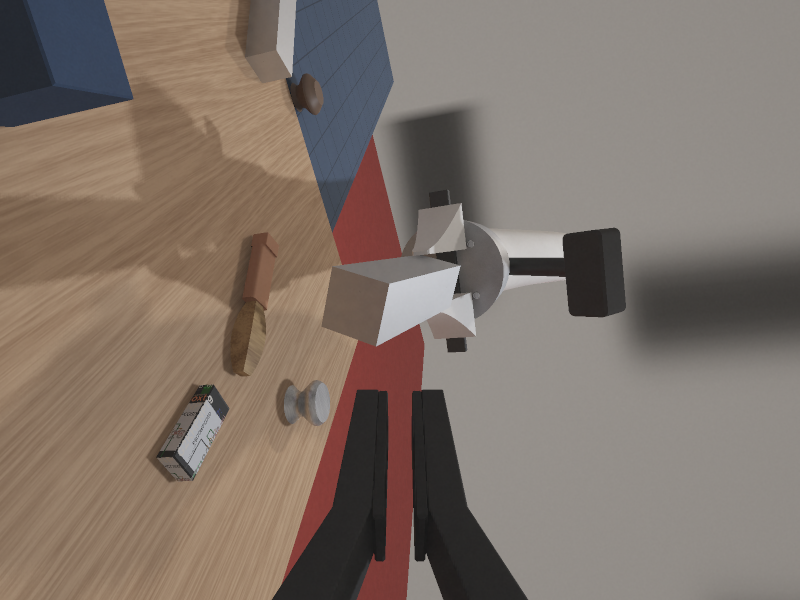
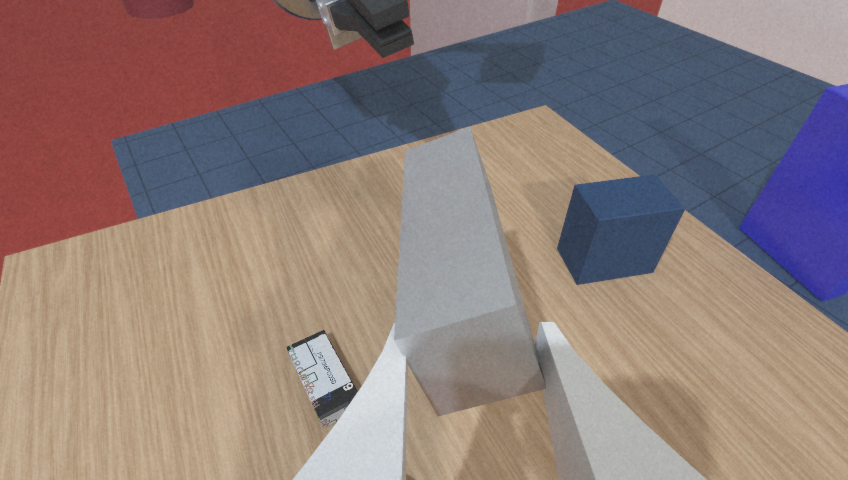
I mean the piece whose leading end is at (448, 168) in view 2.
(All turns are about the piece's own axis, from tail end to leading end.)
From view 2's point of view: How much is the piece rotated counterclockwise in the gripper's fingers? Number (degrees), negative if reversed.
21

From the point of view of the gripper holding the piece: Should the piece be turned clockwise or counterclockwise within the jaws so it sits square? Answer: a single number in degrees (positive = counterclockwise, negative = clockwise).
-21

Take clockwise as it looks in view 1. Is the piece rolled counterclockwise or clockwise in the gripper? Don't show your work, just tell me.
clockwise
